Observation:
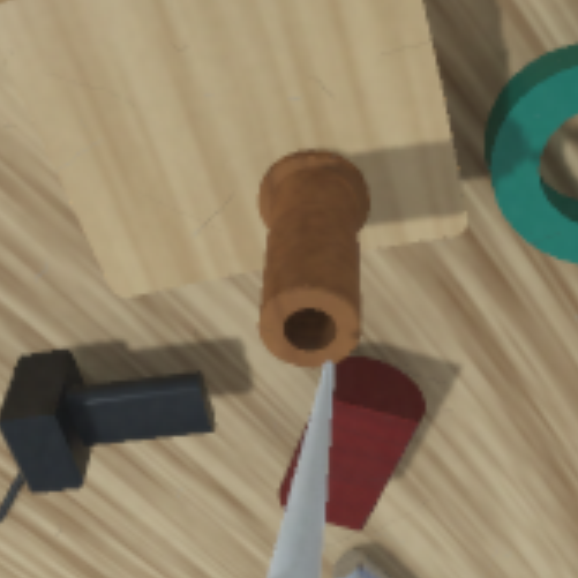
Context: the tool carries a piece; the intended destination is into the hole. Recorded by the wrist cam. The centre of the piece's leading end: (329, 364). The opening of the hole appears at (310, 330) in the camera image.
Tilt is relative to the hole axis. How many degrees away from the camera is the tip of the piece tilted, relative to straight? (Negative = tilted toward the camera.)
-16°
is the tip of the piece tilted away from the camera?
no
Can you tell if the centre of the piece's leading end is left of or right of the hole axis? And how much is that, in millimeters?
2.7 mm right
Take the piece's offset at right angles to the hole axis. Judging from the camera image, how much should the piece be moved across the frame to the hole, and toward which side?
2.7 mm toward the left
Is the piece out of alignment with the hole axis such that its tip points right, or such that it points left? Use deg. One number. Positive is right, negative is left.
7
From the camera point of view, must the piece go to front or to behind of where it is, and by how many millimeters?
To front, 1.2 mm
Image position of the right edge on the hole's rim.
(337, 330)
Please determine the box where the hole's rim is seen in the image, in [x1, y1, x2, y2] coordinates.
[283, 308, 336, 350]
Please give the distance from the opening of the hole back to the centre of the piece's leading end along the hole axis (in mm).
5.9
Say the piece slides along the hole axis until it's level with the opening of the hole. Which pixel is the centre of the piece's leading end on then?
(329, 337)
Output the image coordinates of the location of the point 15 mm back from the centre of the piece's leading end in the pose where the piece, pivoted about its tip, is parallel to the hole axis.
(328, 442)
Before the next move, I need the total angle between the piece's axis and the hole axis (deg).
18
